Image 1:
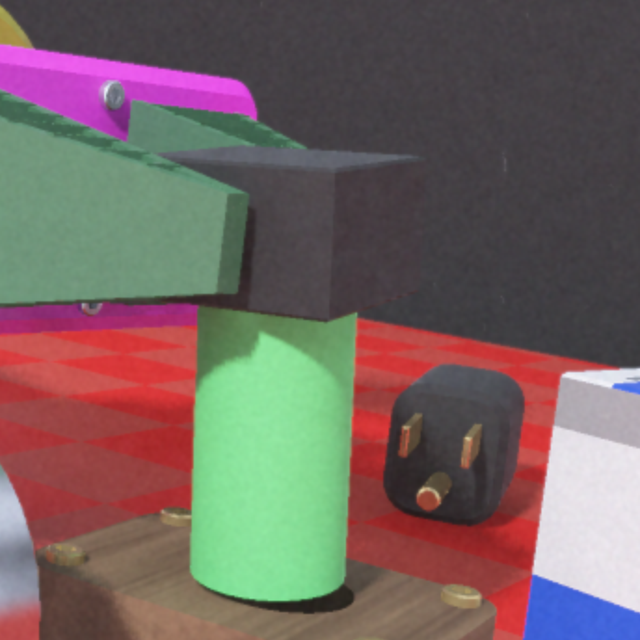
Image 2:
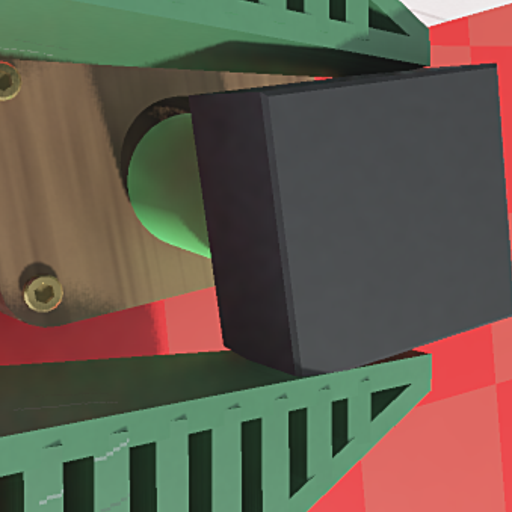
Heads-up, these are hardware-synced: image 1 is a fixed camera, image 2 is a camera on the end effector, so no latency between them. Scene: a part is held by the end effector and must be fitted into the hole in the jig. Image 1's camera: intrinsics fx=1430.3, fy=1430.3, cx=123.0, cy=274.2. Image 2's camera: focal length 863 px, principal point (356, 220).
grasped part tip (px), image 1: (267, 571)
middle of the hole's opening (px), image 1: (276, 585)
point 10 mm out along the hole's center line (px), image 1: (285, 517)
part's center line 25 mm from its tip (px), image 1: (273, 396)
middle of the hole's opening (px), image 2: (186, 163)
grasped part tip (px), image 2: (193, 180)
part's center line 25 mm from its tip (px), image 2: (263, 192)
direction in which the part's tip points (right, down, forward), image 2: [-0.53, -0.10, 0.84]
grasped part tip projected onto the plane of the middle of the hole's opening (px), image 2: (187, 181)
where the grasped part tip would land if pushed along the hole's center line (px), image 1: (264, 589)
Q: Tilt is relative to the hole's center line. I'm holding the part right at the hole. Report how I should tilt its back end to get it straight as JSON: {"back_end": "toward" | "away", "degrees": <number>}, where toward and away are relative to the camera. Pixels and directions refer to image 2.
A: {"back_end": "away", "degrees": 2}
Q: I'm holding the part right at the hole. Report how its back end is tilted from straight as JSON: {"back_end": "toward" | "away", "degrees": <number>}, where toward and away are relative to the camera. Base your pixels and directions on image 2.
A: {"back_end": "toward", "degrees": 2}
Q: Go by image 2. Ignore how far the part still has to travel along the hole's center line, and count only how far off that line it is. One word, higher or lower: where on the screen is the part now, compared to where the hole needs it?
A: lower
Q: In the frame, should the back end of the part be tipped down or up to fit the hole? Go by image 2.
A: up
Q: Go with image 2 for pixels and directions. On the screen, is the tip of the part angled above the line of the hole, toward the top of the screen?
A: Yes
